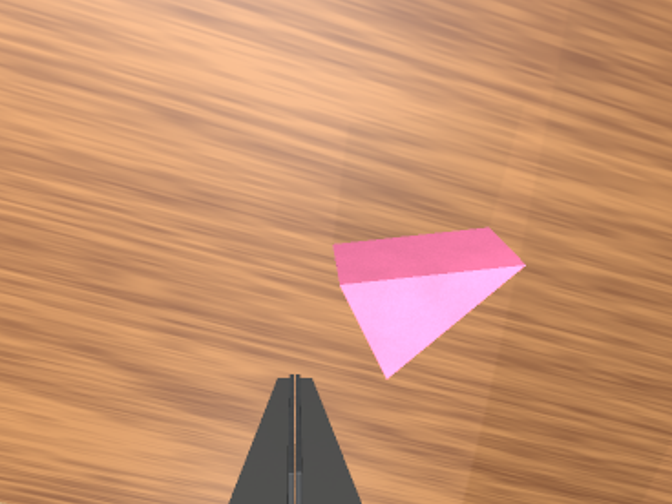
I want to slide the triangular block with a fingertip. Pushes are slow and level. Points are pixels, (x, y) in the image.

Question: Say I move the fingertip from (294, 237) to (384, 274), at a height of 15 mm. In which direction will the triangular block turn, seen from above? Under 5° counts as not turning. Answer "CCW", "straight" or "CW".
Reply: straight
